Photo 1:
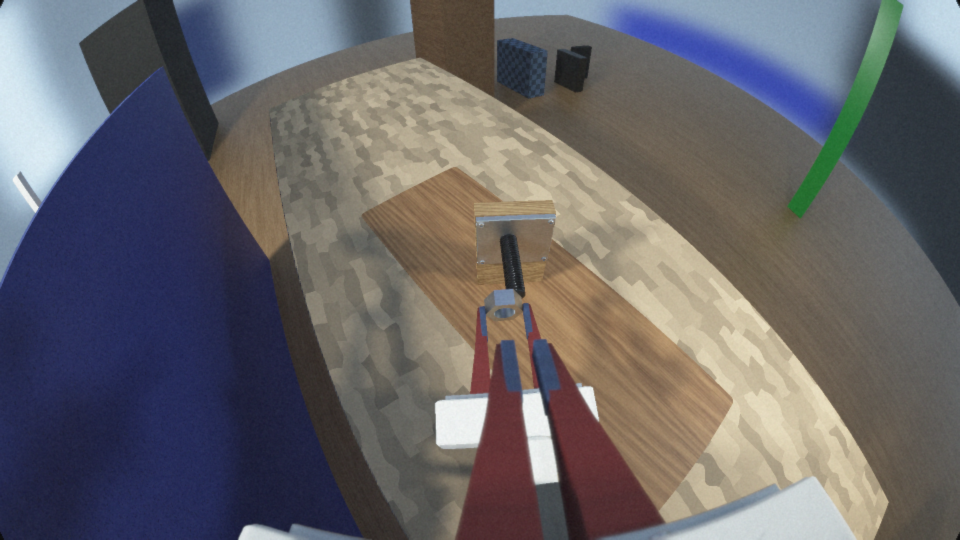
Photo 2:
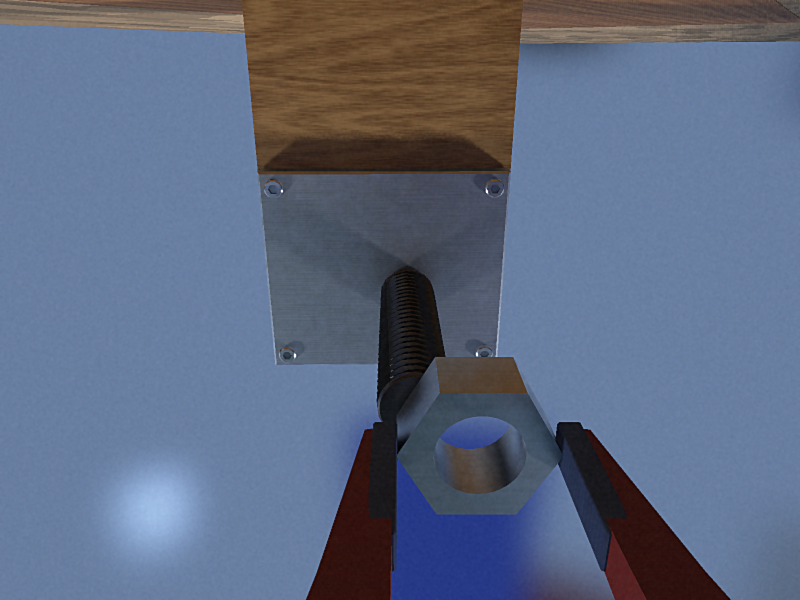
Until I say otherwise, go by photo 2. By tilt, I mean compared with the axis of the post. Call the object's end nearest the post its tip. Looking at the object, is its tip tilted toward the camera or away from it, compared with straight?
away
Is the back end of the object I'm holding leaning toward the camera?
Yes.
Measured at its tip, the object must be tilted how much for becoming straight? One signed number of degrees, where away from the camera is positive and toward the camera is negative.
-2°
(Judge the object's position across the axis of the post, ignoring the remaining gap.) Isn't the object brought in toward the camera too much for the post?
No
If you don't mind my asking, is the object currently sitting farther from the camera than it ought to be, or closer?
farther
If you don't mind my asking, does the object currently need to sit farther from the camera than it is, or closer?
closer
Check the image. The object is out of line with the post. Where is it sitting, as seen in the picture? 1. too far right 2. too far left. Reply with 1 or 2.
1
